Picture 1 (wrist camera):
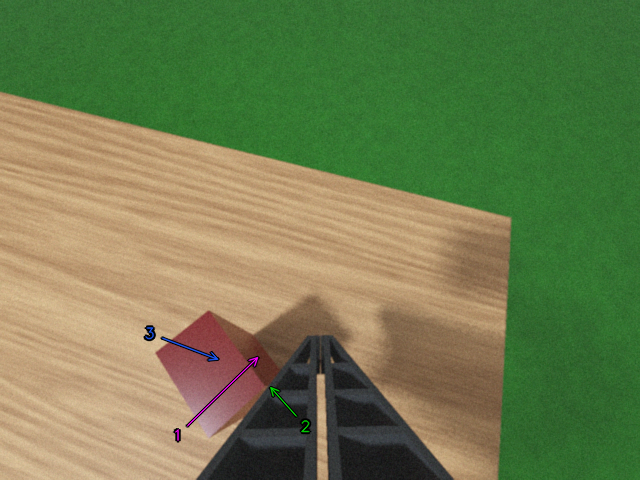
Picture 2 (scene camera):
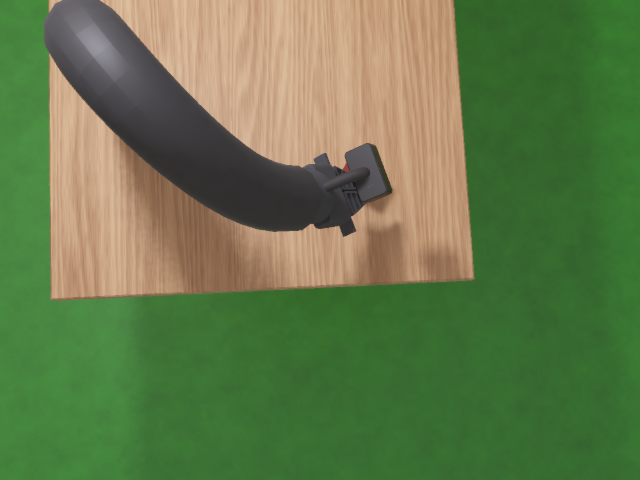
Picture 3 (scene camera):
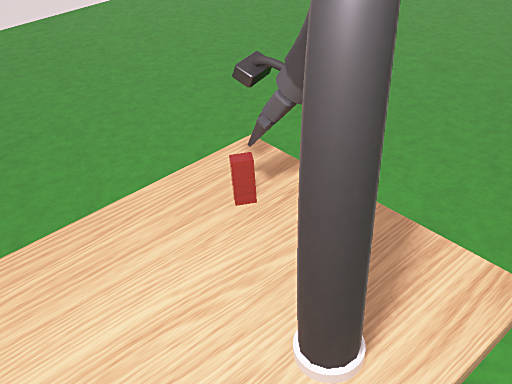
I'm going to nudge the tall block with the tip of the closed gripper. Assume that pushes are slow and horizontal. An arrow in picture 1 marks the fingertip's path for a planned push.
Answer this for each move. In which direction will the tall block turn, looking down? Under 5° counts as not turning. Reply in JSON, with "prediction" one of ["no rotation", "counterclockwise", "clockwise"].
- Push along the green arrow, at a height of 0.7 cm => {"prediction": "no rotation"}
